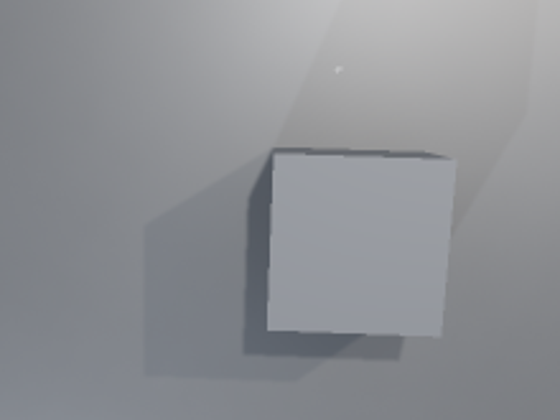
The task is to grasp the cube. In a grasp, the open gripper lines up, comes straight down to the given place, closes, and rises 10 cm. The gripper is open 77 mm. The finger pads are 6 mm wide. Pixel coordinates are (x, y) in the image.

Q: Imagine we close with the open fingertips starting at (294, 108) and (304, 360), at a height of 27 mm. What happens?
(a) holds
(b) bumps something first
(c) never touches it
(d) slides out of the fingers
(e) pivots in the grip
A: a
